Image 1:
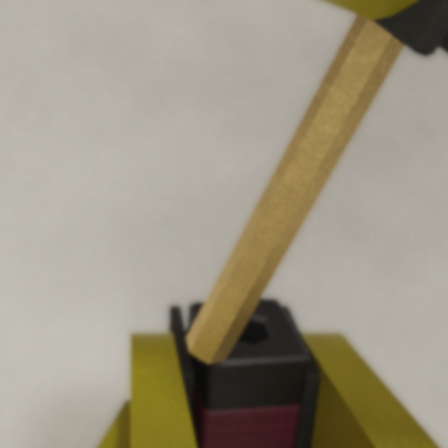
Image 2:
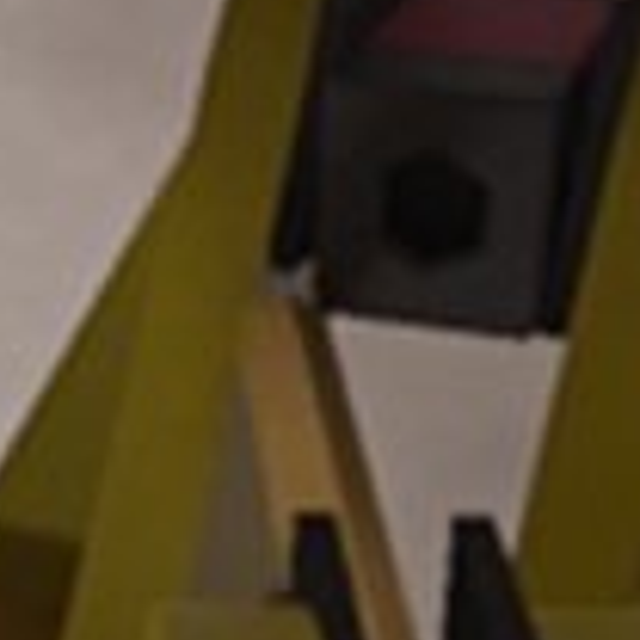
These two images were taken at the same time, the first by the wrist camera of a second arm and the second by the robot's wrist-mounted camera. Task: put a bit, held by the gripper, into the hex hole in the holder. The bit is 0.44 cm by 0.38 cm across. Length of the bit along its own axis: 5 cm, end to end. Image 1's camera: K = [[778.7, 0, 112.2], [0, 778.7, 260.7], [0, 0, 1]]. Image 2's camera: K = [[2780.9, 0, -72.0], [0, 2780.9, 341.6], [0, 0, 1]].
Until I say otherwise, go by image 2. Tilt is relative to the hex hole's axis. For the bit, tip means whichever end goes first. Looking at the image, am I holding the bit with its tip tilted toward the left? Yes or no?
Yes
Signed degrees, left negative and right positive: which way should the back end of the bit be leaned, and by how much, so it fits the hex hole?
-19°
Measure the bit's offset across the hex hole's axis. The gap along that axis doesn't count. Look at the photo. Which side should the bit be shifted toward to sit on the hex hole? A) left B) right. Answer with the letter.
B
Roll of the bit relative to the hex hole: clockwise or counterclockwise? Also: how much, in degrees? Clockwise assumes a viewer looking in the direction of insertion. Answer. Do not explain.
3° clockwise
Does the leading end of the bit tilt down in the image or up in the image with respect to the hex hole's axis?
up
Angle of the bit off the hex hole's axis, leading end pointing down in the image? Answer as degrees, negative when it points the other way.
-3
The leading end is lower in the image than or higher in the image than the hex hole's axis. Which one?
lower
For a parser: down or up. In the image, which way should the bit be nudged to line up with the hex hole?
up
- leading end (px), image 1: (204, 351)
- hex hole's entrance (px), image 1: (246, 327)
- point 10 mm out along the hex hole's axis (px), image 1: (256, 246)
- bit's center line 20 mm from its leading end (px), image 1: (299, 178)
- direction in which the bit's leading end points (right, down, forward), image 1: [-0.35, 0.80, 0.49]
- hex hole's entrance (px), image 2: (429, 212)
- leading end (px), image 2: (282, 332)
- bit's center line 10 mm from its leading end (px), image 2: (304, 424)
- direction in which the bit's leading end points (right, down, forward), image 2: [0.02, -0.40, 0.92]
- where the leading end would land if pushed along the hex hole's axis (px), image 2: (292, 320)
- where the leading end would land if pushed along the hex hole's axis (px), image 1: (203, 366)
